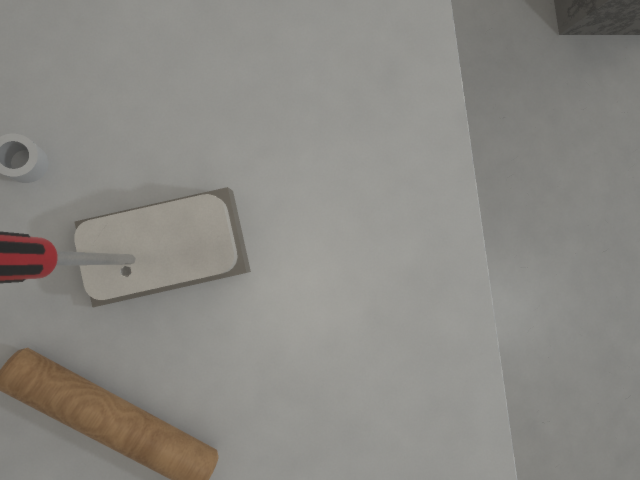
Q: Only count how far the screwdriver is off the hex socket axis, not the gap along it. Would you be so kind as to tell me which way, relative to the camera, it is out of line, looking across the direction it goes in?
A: Toward the camera
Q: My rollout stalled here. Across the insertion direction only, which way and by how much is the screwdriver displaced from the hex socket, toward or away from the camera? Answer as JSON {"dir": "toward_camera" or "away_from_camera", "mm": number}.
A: {"dir": "toward_camera", "mm": 5.8}
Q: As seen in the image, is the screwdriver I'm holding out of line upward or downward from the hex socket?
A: upward
